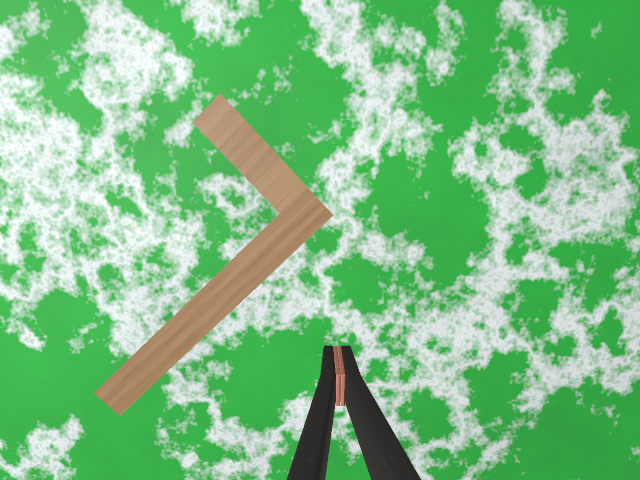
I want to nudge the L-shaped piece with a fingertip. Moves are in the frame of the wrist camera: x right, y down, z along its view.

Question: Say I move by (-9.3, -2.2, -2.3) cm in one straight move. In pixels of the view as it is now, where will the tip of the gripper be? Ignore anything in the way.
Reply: (147, 336)

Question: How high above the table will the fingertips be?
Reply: 2.7 cm

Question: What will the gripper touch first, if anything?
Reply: The L-shaped piece

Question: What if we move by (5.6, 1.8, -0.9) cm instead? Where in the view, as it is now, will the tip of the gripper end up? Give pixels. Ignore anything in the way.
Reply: (441, 401)

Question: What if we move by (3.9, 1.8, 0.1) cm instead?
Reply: (404, 389)

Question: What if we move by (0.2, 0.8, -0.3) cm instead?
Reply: (341, 375)
